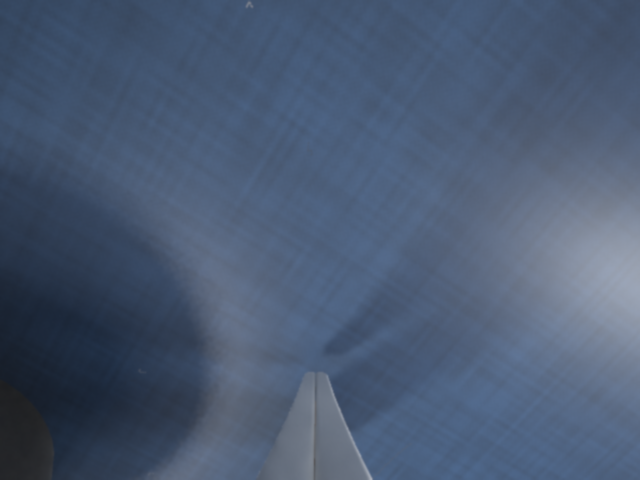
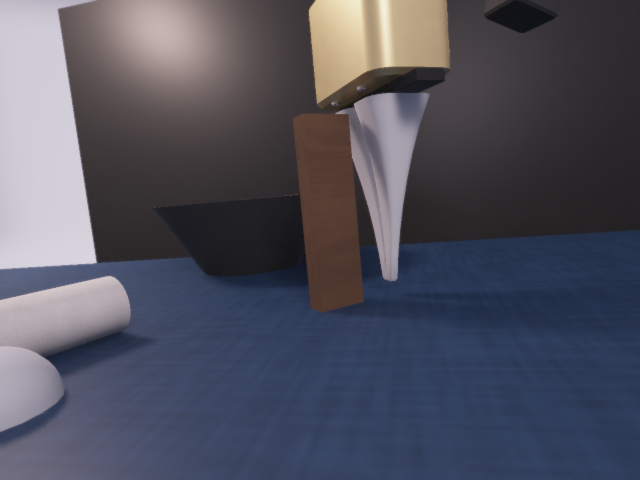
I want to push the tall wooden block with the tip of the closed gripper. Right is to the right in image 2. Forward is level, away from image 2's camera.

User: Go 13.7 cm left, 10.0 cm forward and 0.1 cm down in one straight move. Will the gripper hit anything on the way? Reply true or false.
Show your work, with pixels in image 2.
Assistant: Path of the gripper's tip: [390, 279] to [202, 271]
Height above the table: 0.9 cm to 0.7 cm
After 0.6 cm, a finger hits the tall wooden block at [348, 114].
Answer: true
